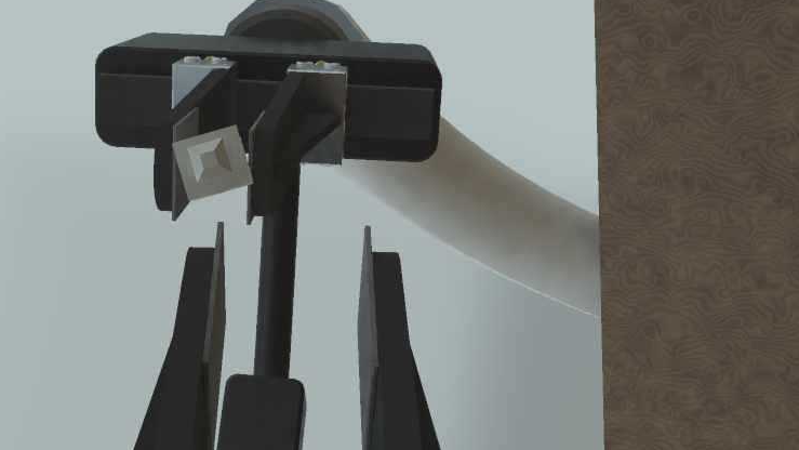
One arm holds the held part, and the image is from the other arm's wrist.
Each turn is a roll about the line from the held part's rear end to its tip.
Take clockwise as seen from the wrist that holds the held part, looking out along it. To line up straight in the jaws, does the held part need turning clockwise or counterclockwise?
Counterclockwise
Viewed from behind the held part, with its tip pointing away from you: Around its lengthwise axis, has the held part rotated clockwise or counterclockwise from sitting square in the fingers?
Clockwise
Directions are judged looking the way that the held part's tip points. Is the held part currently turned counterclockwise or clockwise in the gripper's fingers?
Clockwise
